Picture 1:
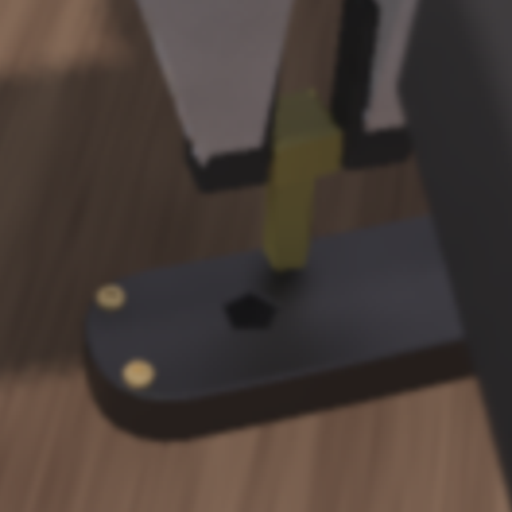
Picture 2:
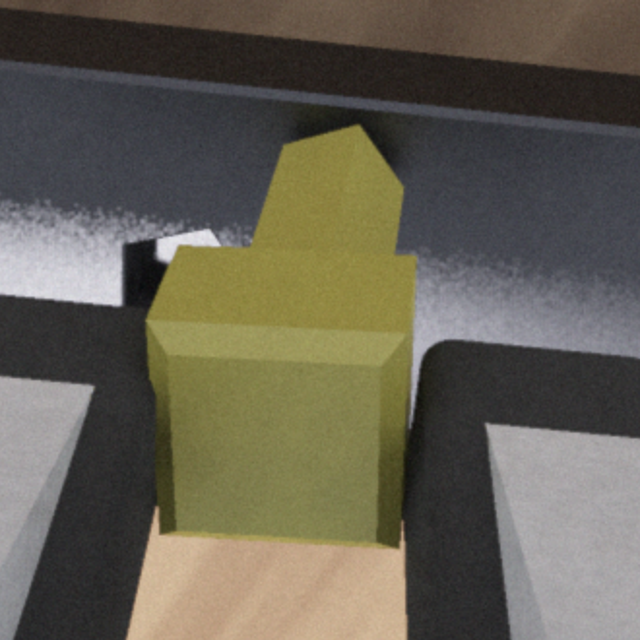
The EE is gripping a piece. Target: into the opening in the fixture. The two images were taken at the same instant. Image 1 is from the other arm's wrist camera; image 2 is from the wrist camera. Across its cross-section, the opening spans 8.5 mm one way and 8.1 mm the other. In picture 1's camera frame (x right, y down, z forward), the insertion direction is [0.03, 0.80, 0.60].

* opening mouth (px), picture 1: (250, 311)
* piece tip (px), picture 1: (287, 254)
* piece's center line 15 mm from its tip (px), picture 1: (290, 184)
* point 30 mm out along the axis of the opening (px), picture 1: (261, 163)
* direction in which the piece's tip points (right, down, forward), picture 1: [0.06, 0.79, 0.61]
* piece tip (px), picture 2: (337, 184)
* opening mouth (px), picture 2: (183, 292)
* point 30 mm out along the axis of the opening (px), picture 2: (91, 582)
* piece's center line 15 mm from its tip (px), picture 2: (310, 301)
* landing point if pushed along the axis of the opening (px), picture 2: (339, 173)
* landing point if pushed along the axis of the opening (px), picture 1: (286, 262)

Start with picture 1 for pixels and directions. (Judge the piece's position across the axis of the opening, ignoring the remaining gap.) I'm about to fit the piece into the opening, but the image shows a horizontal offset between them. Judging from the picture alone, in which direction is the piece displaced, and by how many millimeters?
Right, 4.9 mm.

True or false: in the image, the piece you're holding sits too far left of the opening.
False

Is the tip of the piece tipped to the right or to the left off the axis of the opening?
right

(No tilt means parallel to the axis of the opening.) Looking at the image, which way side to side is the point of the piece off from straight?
Right

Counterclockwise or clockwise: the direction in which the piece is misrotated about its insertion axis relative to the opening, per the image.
counterclockwise

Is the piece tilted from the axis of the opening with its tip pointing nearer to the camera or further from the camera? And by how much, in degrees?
1° further

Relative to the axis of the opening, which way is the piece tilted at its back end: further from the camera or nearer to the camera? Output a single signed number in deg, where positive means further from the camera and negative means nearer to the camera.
-1

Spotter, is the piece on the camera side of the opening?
No

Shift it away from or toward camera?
Toward

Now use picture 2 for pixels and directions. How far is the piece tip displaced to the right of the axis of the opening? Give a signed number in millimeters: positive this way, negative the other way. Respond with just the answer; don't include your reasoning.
7.3

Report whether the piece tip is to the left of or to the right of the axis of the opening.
right
